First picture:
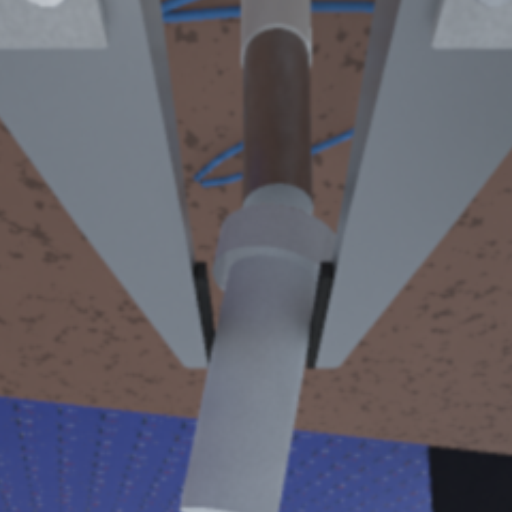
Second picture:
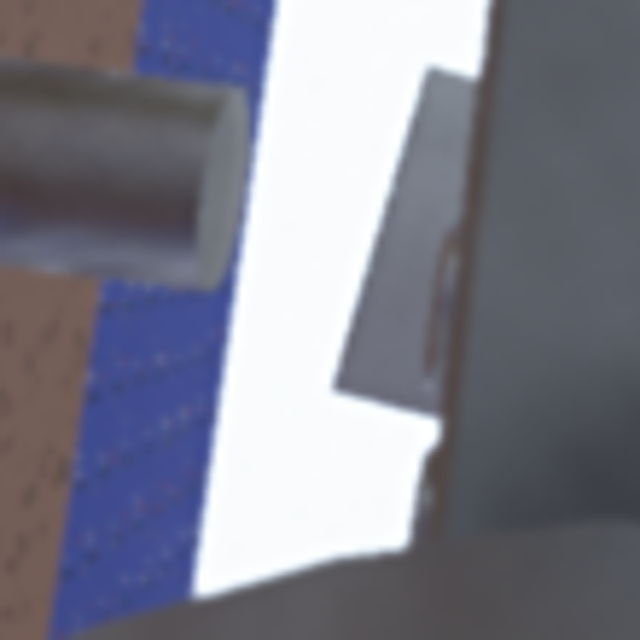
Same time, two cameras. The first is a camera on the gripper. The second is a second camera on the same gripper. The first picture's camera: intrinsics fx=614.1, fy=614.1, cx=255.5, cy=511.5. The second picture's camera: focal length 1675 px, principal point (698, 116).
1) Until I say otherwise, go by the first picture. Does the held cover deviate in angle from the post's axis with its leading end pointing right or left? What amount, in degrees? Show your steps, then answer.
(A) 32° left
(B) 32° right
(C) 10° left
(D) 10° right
Leading end at (280, 244)
50 mm back along its center line: (242, 440)
If it were straight, that would be at (282, 439)
The difference has a component of 40.2 px left
At about 4.42 px/mm, that's 40.2 / 4.42 = 9.1 mm
Its back end leans asin(9.1 / 50) = 10° that way, so its leading end points right
=> D
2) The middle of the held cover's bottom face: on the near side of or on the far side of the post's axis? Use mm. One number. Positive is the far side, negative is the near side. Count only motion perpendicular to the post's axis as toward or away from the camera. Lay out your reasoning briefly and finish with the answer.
The first picture: leading end at (280, 244), post at (277, 210)
The second picture: leading end at (377, 225), post at (225, 188)
Let g be the gap along the axis, d the offset away from the first picture's camera, and s the offset to the right in the first picture
s ≈ 0.5 mm
In the first picture it looks 7.3 mm out along the axis: 0.77 g + 0.64 d = 7.3
In the second picture it looks 12.8 mm out along the axis: 0.98 g + 0.19 d - 0.07 s = 12.8
Solving: g = 14.2 mm, d = -5.7 mm
=> -5.7
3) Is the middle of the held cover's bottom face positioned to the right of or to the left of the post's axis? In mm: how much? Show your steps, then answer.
Leading end at (280, 244), post at (277, 210)
Gap along the axis ≈ 14.3 mm
Pushed straight on, it lands at (279, 193)
Its miss has a component of 2.2 px right
Scale that way ≈ 3.97 px/mm
Offset = 2.2 / 3.97 = 0.6 mm
=> Right, 0.6 mm
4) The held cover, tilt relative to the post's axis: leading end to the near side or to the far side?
Near side
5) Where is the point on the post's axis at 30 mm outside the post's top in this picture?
(278, 315)
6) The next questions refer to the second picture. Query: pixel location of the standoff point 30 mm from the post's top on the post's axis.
(562, 230)
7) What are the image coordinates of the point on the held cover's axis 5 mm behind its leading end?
(434, 240)
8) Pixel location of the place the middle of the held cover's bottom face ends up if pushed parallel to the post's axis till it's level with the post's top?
(208, 204)
